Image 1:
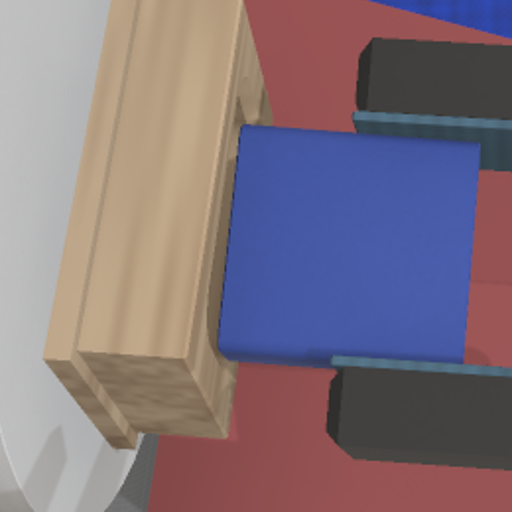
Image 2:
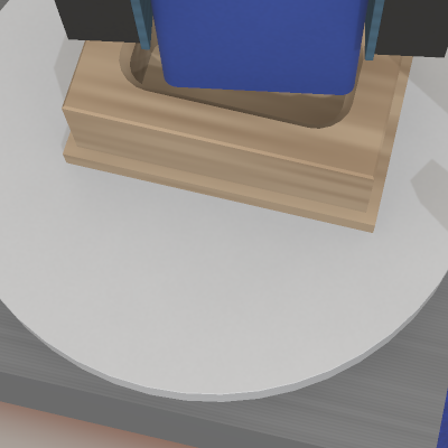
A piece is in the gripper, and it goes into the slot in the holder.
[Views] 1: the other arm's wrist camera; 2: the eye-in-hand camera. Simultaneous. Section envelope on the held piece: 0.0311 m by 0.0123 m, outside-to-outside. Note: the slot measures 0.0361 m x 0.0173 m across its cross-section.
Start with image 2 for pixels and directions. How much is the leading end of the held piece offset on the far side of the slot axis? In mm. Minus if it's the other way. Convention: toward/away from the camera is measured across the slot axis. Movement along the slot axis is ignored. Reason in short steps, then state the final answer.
Image 2: leading end at [260, 59], slot at [242, 56]
Image 1: leading end at [234, 243], slot at [235, 222]
Let g be the gap along the axis, d the offset away from image 2's camera, and s the offset to the right in image 2
s ≈ 3.0 mm
In image 2 it looks -0.6 mm out along the axis: 0.55 g + 0.84 d - 0.01 s = -0.6
In image 1 it looks 0.1 mm out along the axis: 0.98 g + 0.19 d - 0.03 s = 0.1
Solving: g = 0.4 mm, d = -0.9 mm
So: -0.9

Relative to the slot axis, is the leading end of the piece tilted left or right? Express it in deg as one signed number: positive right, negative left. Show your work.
Leading end at [260, 59]
10 mm back along its center line: [260, 21]
If it were straight, that would be at [260, 23]
The difference has a component of 0.3 px right
At about 6.49 px/mm, that's 0.3 / 6.49 = 0.0 mm
Its tail end leans asin(0.0 / 10) = 0° that way
So: 0

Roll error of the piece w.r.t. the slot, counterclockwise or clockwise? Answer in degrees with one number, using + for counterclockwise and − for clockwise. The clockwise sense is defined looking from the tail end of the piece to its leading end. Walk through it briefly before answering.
Across its leading end, its midline runs from [165, 54] to [354, 64]
Matched to the slot, that would run from [168, 38] to [352, 80]
So it's rolled about 11° counterclockwise
So: 11

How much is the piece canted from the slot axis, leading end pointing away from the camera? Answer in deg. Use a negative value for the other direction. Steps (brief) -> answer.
Leading end at [260, 59]
10 mm back along its center line: [260, 21]
If it were straight, that would be at [260, 23]
The difference has a component of 1.6 px farther from the camera
At about 5.61 px/mm, that's 1.6 / 5.61 = 0.3 mm
Its tail end leans asin(0.3 / 10) = 2° that way, so its leading end points closer to the camera
So: -2
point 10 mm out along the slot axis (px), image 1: [308, 227]
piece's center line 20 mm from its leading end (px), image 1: [381, 254]
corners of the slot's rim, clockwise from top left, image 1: [243, 75], [260, 136], [227, 368], [206, 322]
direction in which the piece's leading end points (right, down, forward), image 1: [-1.00, -0.08, 0.01]
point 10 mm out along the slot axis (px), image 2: [240, 19]
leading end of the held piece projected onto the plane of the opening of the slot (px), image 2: [260, 60]
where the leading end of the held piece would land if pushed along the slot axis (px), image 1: [232, 243]

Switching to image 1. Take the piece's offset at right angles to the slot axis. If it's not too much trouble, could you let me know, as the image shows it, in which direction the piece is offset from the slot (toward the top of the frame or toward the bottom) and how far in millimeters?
Toward the bottom of the frame, 2.8 mm

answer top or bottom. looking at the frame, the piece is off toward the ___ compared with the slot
bottom
